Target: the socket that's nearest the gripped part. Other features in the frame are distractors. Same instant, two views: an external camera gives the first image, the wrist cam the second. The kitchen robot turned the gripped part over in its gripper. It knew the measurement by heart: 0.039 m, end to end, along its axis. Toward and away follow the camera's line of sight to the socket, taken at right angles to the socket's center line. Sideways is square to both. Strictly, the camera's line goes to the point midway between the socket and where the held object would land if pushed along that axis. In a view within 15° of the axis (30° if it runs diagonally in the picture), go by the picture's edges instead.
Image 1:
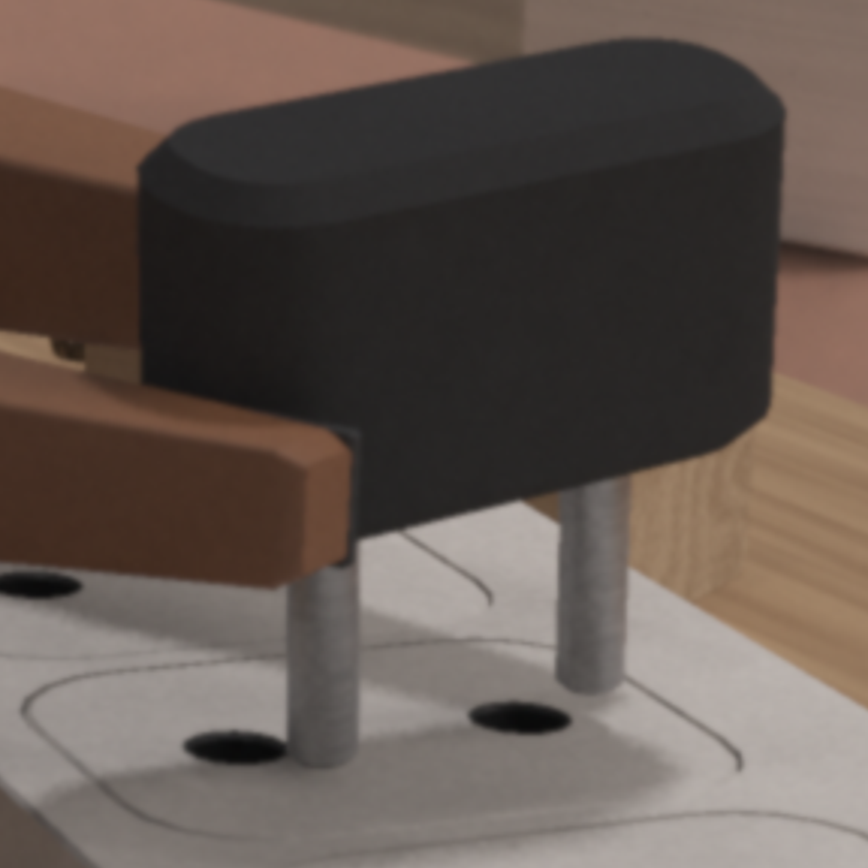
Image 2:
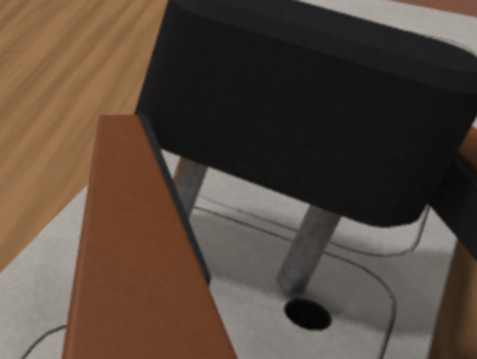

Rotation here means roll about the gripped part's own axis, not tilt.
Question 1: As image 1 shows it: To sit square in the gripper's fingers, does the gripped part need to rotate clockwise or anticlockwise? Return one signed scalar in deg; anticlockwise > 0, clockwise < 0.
28
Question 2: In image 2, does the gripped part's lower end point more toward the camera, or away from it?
Away
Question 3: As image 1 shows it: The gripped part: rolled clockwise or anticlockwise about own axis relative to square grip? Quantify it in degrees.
28° clockwise
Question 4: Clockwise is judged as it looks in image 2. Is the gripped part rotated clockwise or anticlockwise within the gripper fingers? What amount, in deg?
28° clockwise
